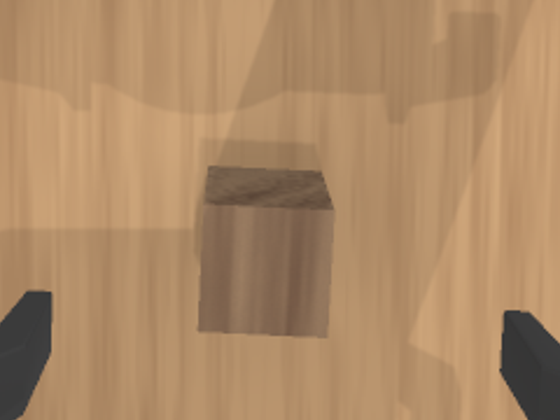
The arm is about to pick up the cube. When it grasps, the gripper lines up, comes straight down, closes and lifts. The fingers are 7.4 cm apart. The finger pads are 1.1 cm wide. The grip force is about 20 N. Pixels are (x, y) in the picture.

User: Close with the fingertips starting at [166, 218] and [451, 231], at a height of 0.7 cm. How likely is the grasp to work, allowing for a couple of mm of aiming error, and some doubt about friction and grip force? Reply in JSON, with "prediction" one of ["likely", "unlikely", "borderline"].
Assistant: {"prediction": "likely"}
